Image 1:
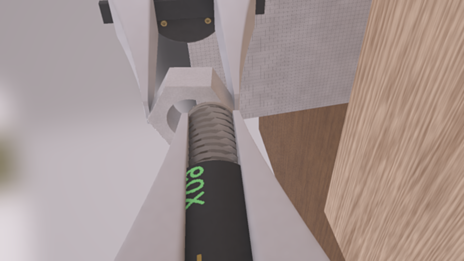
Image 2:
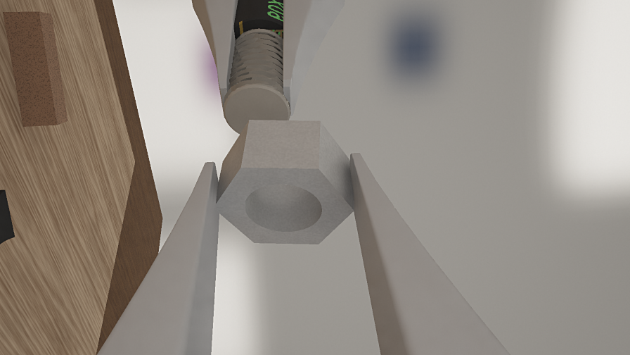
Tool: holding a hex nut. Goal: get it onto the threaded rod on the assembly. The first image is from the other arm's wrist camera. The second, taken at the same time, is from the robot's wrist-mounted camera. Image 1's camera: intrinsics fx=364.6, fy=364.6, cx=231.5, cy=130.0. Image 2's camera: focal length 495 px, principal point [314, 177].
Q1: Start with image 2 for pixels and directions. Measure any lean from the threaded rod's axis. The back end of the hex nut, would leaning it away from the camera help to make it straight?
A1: No
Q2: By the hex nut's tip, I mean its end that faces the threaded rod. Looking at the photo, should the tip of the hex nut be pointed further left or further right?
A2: It should be pointed further left.
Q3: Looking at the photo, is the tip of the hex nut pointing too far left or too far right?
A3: It's pointing too far right.
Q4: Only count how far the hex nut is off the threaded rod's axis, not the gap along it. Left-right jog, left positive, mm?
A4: 11.1 mm
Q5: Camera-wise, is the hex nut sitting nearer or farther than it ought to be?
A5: farther
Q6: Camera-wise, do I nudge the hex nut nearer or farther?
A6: nearer
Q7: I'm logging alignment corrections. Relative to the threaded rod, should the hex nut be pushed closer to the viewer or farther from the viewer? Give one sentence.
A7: It should be pushed closer to the viewer.
